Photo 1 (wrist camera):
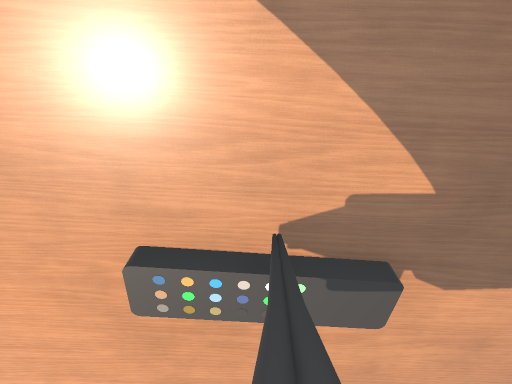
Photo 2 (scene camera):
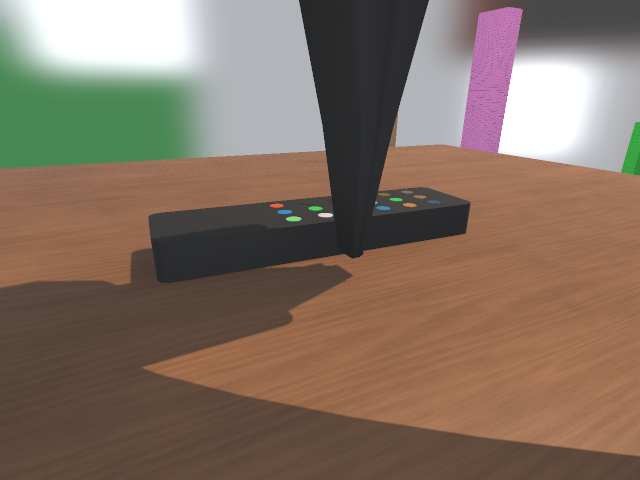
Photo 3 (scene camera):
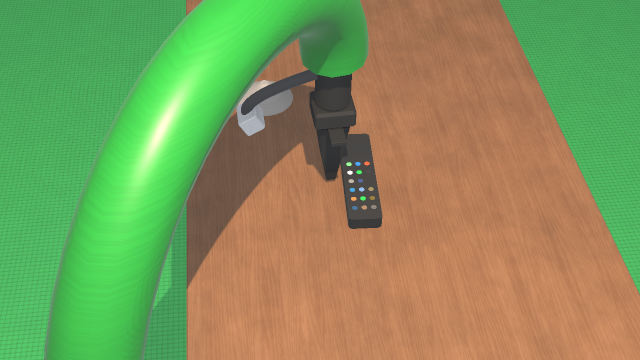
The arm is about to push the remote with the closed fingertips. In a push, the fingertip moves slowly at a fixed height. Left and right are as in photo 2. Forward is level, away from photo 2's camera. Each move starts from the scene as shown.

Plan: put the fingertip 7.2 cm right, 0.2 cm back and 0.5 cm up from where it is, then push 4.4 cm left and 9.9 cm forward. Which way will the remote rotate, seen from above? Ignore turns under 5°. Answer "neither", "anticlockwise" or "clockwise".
anticlockwise

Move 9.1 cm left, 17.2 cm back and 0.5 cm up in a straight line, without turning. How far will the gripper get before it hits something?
All the way

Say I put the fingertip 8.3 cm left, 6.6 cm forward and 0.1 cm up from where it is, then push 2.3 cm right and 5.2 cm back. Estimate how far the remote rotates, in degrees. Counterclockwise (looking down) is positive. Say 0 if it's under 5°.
16

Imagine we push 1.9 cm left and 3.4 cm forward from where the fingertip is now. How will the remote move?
It slides, and turns clockwise by about 20° (seen from above).

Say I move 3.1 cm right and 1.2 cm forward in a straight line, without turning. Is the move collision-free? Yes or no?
Yes

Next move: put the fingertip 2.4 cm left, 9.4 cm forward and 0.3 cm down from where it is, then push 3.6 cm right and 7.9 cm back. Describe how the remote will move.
It slides, and turns clockwise by about 35° (seen from above).

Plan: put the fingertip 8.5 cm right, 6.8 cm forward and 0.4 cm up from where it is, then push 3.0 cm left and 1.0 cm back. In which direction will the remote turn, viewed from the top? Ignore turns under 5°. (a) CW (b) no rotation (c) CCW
b

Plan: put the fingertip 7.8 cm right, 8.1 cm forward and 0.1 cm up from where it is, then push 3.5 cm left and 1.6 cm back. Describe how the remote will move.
It slides along with almost no turn.
